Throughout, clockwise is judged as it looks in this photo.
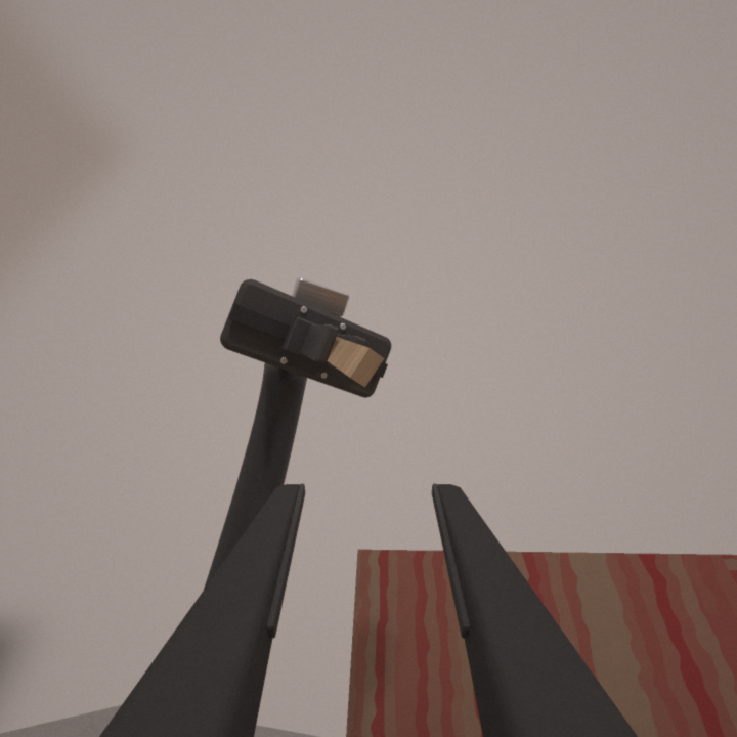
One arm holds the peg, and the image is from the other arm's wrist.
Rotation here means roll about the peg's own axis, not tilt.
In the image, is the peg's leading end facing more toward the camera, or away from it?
toward
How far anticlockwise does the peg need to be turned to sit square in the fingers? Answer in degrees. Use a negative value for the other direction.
12
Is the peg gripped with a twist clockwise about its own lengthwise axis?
yes
